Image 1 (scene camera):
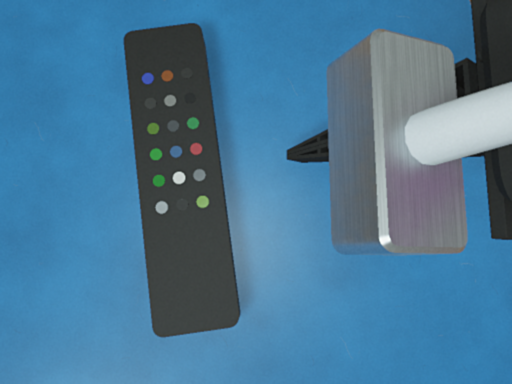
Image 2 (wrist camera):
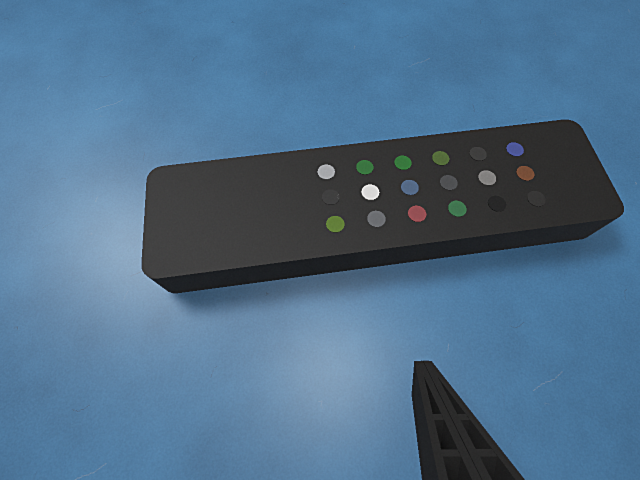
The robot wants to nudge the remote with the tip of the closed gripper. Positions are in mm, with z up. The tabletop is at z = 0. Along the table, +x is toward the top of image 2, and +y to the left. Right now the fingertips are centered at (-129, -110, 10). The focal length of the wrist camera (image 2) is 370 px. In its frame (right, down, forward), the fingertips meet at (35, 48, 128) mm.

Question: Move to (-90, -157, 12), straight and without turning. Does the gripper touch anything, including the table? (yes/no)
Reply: no
